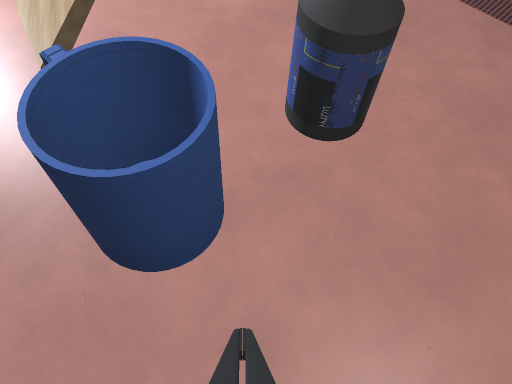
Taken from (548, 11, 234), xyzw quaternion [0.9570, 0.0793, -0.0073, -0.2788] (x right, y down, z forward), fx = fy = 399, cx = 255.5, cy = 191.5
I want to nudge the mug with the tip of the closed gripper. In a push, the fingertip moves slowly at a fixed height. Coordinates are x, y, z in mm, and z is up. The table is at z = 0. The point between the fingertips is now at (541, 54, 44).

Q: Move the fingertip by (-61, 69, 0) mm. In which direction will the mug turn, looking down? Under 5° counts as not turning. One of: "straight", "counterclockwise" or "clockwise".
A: straight
